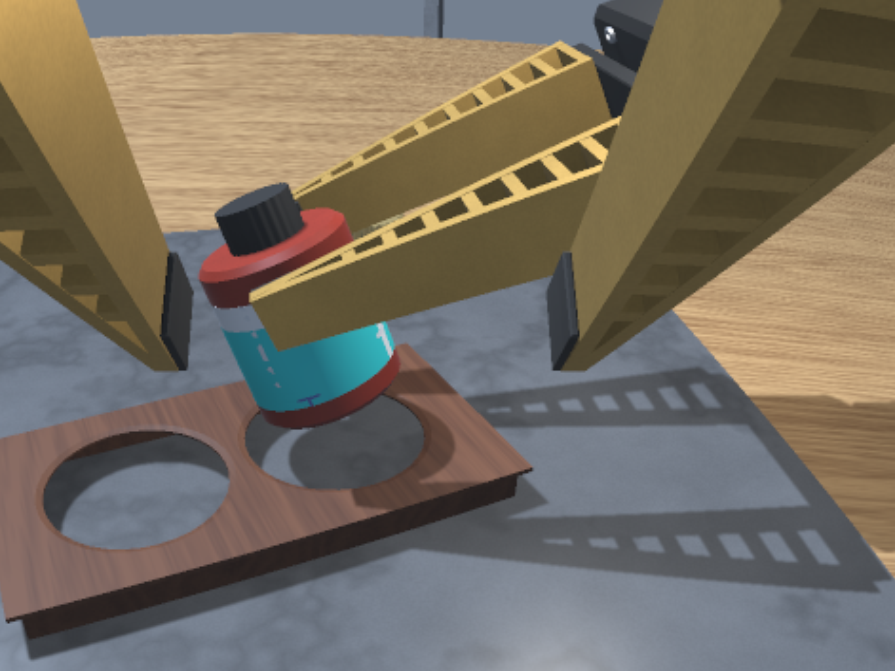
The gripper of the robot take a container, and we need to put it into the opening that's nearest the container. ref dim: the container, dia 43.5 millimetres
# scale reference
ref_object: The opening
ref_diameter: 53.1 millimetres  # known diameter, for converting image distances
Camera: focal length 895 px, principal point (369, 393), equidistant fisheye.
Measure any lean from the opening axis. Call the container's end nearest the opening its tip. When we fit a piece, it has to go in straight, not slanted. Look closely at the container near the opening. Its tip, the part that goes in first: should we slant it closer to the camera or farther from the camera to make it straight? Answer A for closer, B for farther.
B

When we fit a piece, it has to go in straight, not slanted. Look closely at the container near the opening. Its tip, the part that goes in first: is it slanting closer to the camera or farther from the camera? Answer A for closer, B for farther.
A

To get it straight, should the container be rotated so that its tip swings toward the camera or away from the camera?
Away from the camera

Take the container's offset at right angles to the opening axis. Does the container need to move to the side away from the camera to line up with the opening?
No

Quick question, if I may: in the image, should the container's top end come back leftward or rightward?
It should come back 20° rightward.

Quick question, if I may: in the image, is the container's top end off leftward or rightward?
It is off 20° leftward.
